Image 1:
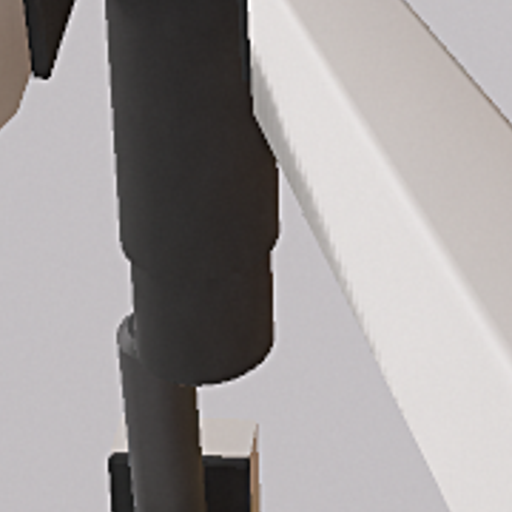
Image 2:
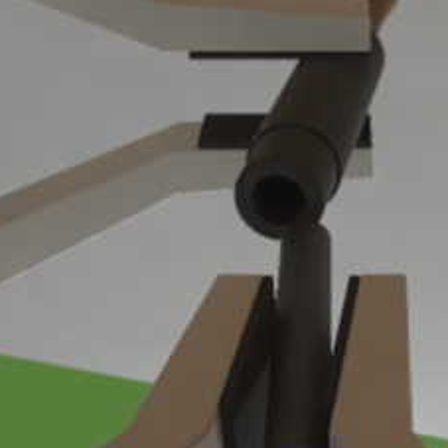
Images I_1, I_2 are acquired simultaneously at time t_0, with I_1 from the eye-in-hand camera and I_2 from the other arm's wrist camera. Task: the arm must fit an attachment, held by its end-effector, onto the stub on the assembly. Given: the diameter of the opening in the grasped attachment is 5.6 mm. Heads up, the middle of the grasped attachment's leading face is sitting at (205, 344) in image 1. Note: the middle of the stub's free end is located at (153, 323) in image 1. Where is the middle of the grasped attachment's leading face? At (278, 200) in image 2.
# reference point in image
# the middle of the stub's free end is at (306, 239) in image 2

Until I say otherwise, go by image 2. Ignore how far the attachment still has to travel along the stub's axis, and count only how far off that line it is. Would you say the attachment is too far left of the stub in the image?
Yes

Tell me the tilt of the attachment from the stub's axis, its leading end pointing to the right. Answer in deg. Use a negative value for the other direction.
-8

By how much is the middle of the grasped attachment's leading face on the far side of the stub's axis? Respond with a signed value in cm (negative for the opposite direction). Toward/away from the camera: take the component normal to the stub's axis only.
-0.37

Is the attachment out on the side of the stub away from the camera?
No

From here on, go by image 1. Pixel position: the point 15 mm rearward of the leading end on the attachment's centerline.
(196, 154)

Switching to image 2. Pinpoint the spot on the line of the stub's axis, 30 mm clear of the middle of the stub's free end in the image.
(311, 137)

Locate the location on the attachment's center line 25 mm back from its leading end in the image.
(317, 119)

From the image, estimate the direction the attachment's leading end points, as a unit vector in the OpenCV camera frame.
[-0.04, 0.52, -0.86]

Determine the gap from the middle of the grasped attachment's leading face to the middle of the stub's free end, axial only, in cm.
0.08

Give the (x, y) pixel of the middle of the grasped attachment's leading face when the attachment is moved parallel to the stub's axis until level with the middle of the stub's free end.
(278, 203)

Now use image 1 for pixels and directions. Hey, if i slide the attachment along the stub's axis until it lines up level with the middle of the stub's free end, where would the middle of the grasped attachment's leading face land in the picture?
(206, 353)
